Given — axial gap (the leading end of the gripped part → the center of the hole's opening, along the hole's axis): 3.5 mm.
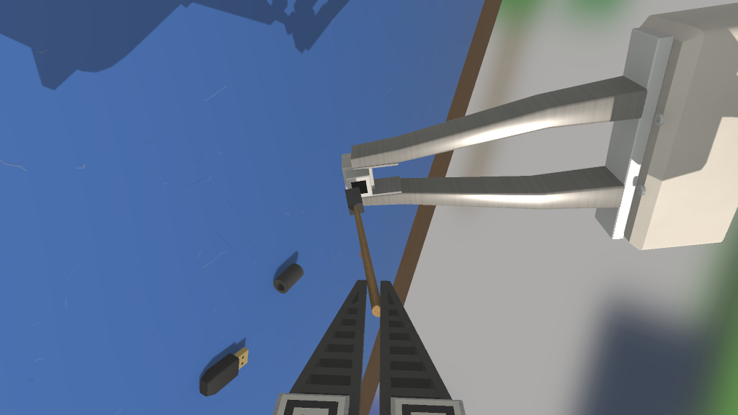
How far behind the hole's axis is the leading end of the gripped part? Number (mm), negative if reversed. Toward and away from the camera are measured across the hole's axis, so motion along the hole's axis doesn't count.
0.5

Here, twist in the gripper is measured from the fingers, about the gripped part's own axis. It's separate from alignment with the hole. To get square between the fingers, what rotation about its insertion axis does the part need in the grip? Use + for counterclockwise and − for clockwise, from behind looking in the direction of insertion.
-8°

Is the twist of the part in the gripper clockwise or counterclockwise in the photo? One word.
counterclockwise

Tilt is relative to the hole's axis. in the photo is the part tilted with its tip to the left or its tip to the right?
left

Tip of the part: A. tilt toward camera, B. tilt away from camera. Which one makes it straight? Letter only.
B

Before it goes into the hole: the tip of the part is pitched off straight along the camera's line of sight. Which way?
Toward the lens
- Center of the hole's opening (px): [359, 187]
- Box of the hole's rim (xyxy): [350, 180, 367, 195]
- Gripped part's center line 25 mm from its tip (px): [361, 235]
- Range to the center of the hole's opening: 19.0 cm
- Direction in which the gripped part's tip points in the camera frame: [-0.17, -0.73, 0.66]
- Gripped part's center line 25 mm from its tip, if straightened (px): [354, 224]
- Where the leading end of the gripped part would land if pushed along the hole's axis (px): [352, 189]
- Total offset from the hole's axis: 3.2 mm
